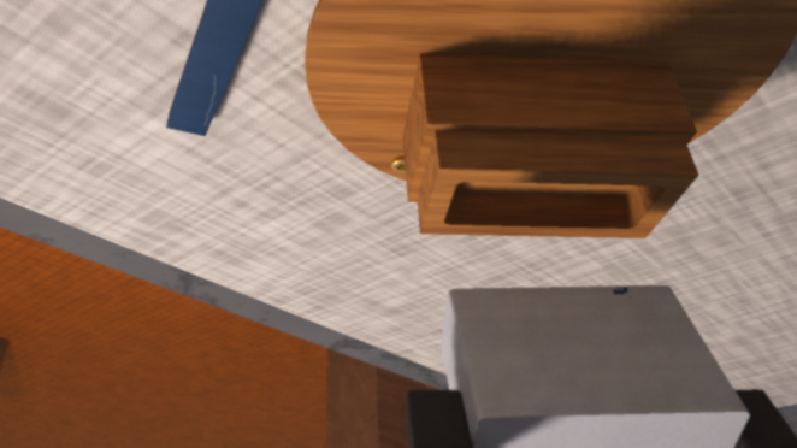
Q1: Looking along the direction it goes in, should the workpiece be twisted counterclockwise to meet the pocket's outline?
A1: No.
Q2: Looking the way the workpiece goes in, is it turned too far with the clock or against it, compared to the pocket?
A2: Against it
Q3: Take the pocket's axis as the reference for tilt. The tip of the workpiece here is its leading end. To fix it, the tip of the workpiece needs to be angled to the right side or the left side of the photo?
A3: It needs to be angled to the right side.
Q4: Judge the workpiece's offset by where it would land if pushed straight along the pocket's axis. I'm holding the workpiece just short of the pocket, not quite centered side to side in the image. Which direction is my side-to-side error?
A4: Leftward.
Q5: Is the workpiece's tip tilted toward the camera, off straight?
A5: No.
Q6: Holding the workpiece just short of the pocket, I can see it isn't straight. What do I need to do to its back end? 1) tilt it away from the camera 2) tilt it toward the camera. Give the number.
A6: 1
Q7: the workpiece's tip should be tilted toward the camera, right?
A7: yes
